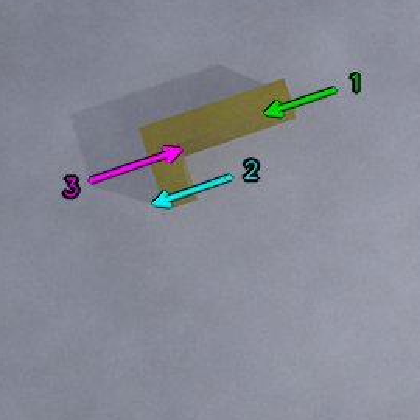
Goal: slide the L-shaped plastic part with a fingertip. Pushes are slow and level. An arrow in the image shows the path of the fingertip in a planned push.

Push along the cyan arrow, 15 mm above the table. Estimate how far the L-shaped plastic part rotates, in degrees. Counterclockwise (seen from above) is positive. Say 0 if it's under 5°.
-29
